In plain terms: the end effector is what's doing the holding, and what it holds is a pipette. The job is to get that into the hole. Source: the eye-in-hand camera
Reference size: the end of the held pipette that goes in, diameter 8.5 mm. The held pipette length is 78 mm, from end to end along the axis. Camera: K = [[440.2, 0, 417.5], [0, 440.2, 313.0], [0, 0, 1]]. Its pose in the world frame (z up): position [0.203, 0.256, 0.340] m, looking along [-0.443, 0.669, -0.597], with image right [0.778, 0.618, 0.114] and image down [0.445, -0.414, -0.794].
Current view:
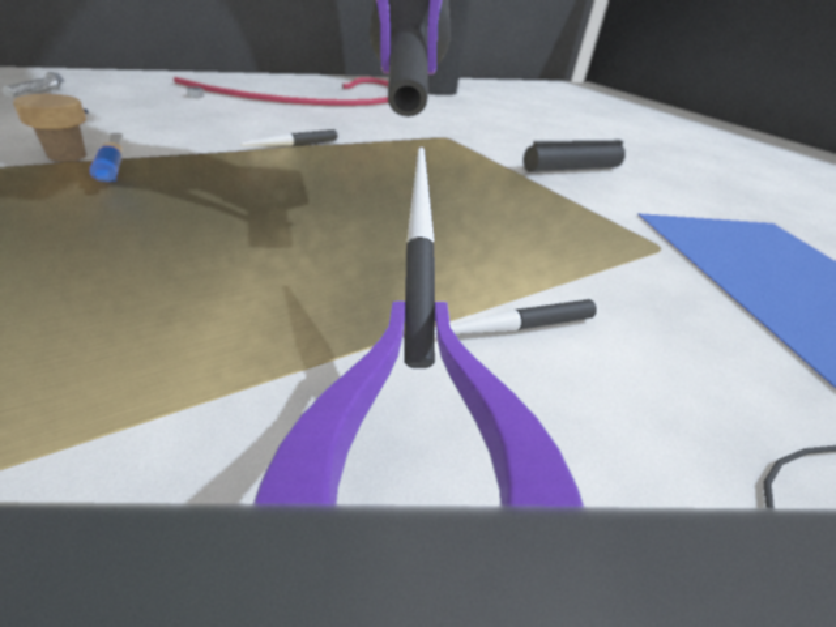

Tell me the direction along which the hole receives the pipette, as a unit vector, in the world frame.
[-0.61, 0.72, 0.33]
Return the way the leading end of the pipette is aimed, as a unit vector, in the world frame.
[-0.58, 0.65, 0.50]
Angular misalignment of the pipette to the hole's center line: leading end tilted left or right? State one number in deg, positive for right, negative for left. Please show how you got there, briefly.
Leading end at (421, 149)
50 mm back along its center line: (420, 277)
If it were straight, that would be at (420, 260)
The difference has a component of 0.7 px right
At about 3.41 px/mm, that's 0.7 / 3.41 = 0.2 mm
Its rear end leans asin(0.2 / 50) = 0° that way
Answer: 0
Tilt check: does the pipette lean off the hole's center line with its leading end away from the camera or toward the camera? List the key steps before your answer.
If it were straight, the pipette would be seen about 36° from end-on
It's seen about 46° from end-on
Its rear end leans 46 - 36 = 10° away from the camera, so its leading end points toward the camera
Answer: Toward
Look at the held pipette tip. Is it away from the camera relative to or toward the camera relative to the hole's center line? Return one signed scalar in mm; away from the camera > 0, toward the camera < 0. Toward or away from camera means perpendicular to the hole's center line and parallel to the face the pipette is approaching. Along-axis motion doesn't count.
-0.7
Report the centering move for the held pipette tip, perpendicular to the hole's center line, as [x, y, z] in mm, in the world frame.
[-4.3, -3.1, -1.1]
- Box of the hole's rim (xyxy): [393, 85, 421, 111]
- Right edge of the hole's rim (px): (421, 99)
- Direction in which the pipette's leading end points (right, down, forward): [0.01, -0.92, 0.39]
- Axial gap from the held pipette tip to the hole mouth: 32.1 mm
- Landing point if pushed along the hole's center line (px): (421, 97)
